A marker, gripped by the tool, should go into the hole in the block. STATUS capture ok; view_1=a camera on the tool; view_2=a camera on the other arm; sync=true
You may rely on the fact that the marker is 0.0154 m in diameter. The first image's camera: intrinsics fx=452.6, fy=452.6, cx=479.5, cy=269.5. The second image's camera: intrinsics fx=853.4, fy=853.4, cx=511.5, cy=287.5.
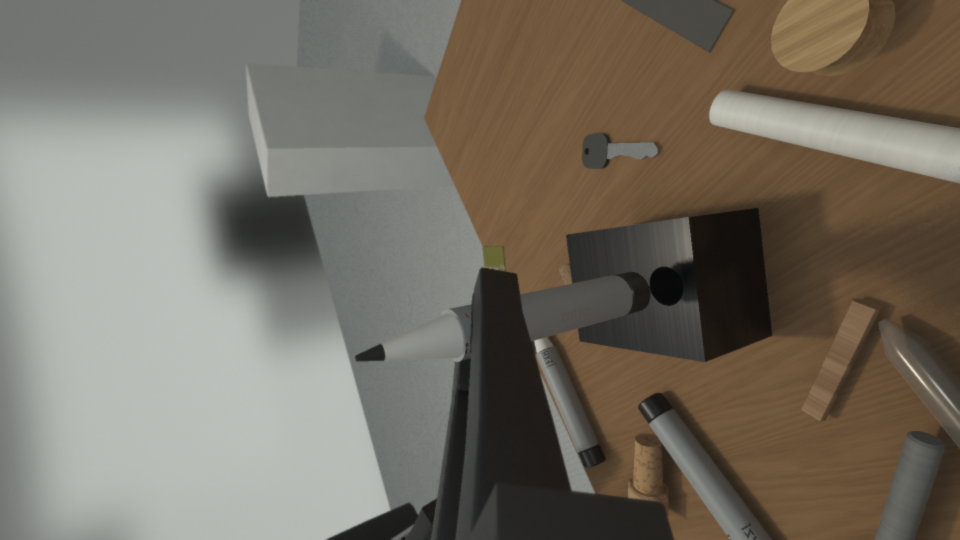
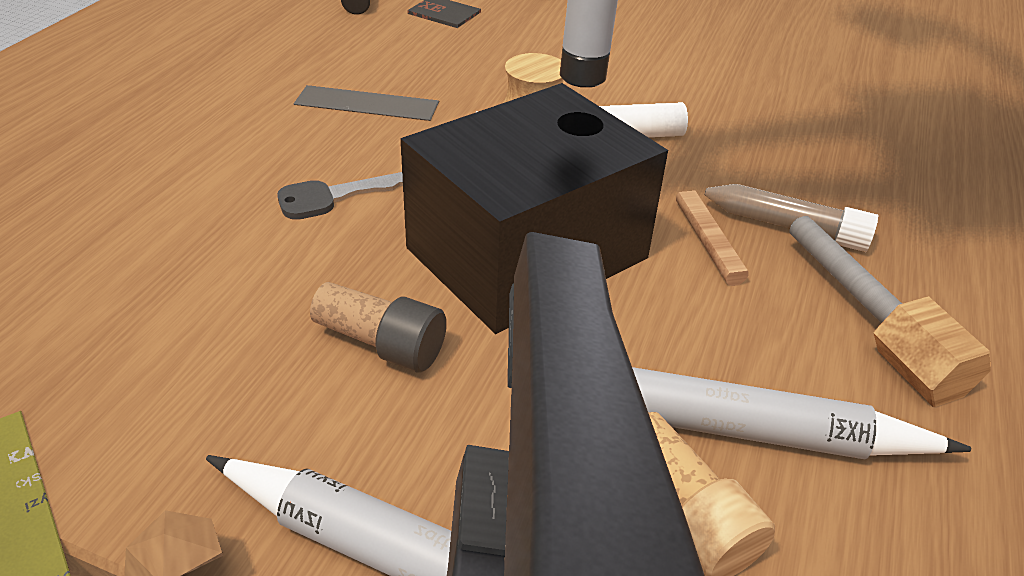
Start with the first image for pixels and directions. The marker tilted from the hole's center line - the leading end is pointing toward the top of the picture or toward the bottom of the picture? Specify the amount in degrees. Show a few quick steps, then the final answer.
Leading end at x=635, y=291
50 mm back along its center line: x=532, y=316
If it were straight, that would be at x=528, y=316
The difference has a component of 0.1 px toward the bottom of the picture
At about 3.11 px/mm, that's 0.1 / 3.11 = 0.0 mm
Its rear end leans asin(0.0 / 50) = 0° that way
Answer: 0 degrees

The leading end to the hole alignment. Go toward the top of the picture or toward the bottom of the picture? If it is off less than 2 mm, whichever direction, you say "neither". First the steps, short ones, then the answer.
Leading end at x=635, y=291, hole at x=665, y=286
Gap along the axis ≈ 16.9 mm
Pushed straight in, it lands at x=664, y=284
Its miss has a component of 2.1 px toward the top of the picture
Scale that way ≈ 2.54 px/mm
Offset = 2.1 / 2.54 = 0.8 mm
Answer: neither

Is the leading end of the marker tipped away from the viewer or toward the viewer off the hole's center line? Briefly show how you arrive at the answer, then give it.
If it were straight, the marker would be seen about 43° from end-on
It's seen about 41° from end-on
Its rear end leans 43 - 41 = 2° toward the viewer, so its leading end points away from the viewer
Answer: away
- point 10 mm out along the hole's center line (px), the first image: x=648, y=290
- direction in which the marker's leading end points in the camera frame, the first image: [0.84, -0.14, 0.52]
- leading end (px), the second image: x=582, y=78
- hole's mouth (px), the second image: x=580, y=123
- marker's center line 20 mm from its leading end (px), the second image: x=590, y=19
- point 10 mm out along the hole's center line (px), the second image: x=583, y=97
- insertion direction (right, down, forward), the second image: [-0.04, 0.75, 0.66]
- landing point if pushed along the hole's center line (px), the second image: x=577, y=123

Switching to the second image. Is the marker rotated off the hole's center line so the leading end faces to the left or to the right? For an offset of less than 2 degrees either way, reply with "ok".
ok
